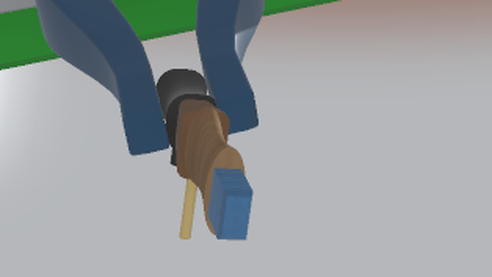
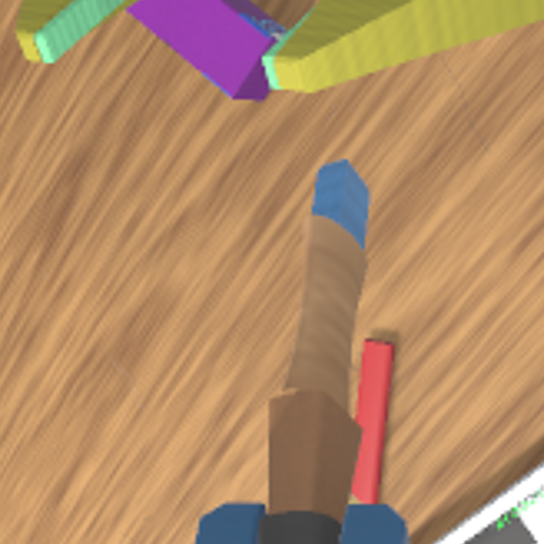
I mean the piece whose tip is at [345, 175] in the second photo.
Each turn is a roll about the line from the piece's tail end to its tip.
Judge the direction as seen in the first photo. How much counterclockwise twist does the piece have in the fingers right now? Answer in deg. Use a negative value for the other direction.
-18

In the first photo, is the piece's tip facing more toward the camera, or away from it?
toward

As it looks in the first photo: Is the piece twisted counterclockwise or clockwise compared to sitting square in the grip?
clockwise
